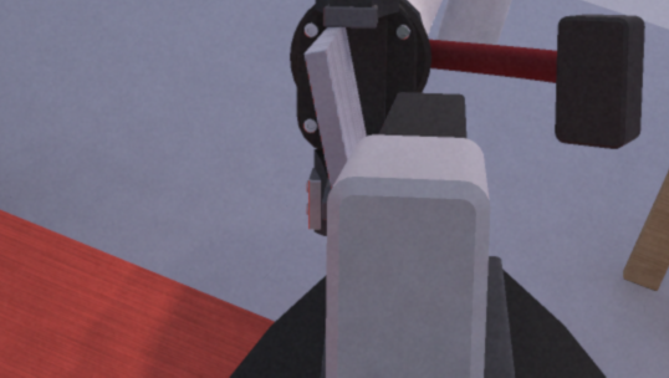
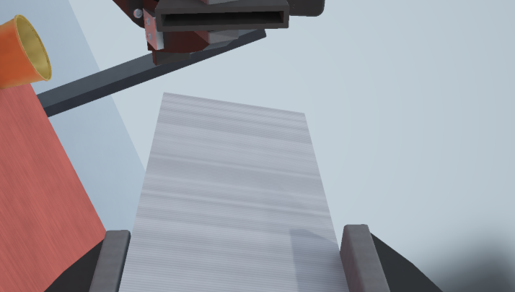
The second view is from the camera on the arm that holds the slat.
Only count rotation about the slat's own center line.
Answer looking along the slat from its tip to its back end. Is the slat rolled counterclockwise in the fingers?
yes

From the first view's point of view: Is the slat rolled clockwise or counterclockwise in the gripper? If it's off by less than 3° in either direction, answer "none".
counterclockwise
